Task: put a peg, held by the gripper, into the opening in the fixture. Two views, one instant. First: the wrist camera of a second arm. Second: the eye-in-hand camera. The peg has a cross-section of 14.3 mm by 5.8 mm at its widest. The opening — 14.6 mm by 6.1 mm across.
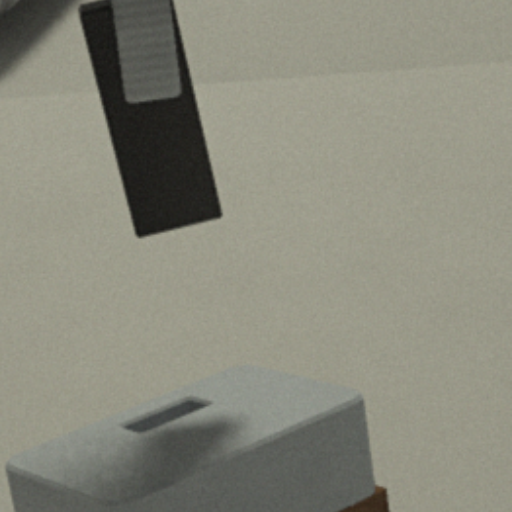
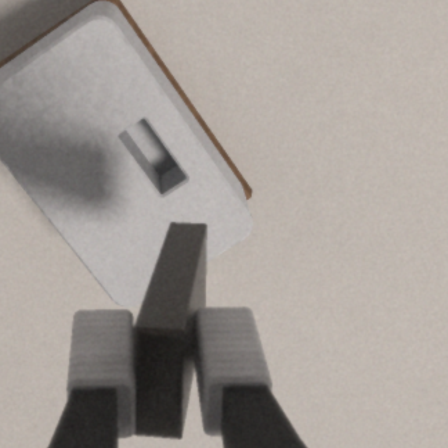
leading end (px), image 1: (178, 223)
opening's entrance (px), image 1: (165, 414)
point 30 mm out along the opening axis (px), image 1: (135, 238)
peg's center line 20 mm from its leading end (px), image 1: (150, 107)
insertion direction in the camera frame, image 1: [0.16, 0.94, 0.30]
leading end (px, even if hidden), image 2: (188, 264)
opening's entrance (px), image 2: (152, 157)
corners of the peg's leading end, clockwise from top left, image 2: (172, 223), (204, 224), (203, 305), (172, 303)
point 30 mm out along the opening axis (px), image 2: (155, 222)
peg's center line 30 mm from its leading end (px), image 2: (165, 354)
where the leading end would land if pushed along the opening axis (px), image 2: (179, 193)
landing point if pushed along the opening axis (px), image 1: (206, 396)
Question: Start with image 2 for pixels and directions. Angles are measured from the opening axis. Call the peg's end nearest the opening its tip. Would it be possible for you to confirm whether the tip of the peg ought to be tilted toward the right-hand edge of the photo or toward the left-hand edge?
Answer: It ought to be tilted toward the left-hand edge.
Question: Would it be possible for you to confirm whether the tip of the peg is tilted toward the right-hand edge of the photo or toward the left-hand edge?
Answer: It is tilted toward the right-hand edge.
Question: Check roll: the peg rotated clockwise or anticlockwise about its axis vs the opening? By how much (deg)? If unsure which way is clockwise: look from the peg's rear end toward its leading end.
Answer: clockwise, 34°
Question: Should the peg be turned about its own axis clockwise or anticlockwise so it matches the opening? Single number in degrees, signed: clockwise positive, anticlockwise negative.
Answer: -34
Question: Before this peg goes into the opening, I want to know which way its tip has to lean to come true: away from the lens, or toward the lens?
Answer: Toward the lens
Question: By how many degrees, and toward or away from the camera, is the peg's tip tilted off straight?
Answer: 5 degrees, away from the camera.
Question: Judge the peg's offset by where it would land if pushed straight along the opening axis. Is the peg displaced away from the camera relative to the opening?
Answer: Yes
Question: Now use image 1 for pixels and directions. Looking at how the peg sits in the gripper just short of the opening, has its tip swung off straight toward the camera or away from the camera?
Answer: Its tip has swung 9° away from the camera.
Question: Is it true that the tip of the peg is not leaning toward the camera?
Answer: Yes
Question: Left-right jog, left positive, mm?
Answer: 7.2 mm
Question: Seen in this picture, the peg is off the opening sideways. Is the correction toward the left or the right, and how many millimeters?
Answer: Toward the left, 7.2 mm
